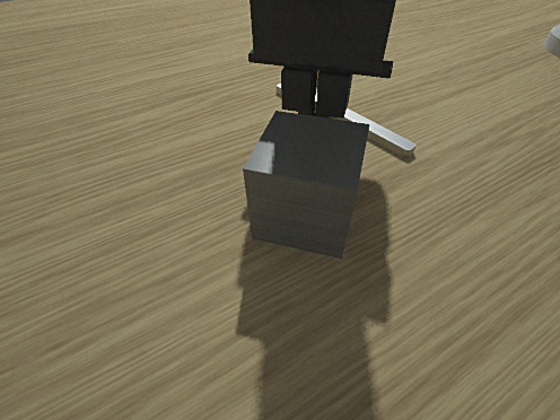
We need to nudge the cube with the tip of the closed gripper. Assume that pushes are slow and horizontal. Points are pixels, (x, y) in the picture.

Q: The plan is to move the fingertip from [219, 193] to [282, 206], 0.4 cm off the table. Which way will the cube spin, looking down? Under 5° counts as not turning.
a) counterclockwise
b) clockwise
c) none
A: c
